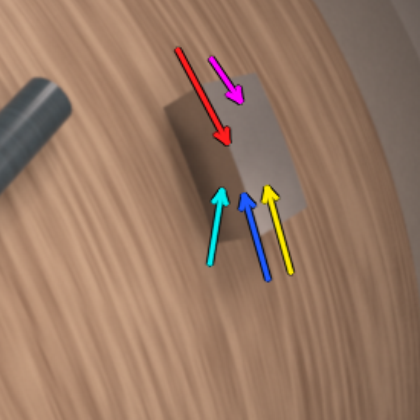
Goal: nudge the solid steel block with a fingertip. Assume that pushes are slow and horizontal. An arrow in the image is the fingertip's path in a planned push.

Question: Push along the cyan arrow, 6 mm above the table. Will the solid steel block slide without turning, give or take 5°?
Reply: No
